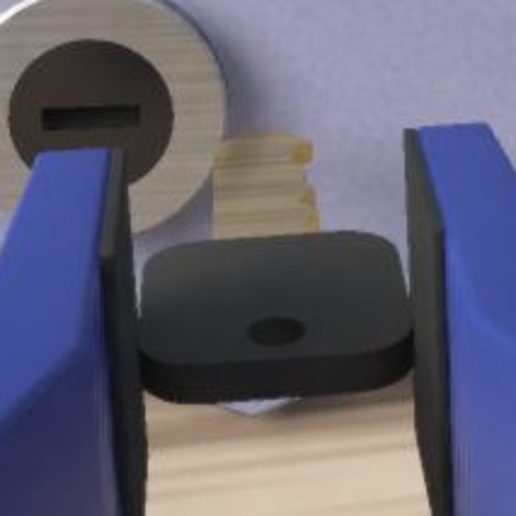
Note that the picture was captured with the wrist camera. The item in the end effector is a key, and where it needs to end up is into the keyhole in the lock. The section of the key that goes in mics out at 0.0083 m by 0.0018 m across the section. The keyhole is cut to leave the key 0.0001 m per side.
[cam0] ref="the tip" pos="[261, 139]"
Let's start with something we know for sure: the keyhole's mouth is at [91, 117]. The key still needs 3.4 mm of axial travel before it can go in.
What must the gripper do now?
Move the key 14.7 mm left. Then guide it straight in.
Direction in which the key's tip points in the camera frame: [-0.07, -0.23, 0.97]
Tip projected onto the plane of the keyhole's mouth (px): [260, 124]
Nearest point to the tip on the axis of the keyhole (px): [88, 132]
